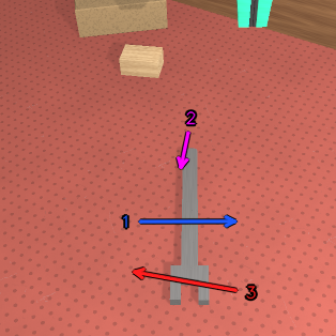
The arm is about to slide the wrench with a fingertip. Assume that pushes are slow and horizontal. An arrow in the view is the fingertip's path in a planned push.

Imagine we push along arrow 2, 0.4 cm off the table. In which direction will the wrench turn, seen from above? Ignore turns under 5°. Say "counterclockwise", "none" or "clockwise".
none
